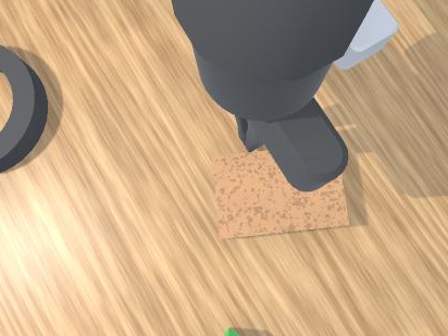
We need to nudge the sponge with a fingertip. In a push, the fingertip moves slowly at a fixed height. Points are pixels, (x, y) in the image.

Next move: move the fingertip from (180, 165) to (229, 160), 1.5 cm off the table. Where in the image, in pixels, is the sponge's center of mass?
(277, 192)

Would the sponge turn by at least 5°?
Yes
